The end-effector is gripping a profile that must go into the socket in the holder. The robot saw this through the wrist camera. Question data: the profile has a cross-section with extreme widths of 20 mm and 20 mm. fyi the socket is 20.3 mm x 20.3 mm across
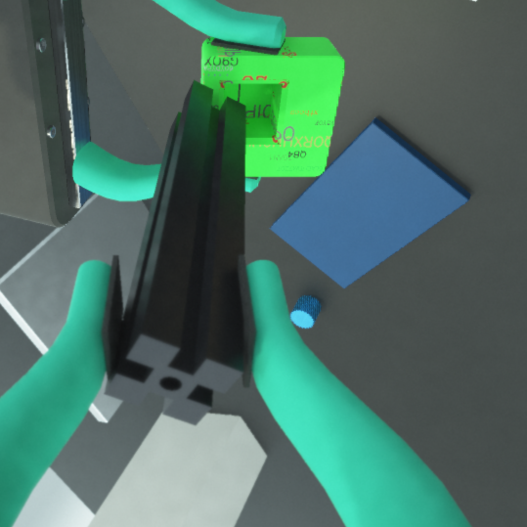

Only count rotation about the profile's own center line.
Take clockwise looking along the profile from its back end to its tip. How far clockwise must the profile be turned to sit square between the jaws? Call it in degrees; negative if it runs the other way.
-24.4
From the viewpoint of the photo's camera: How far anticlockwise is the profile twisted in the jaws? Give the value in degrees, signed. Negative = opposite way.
-24.4
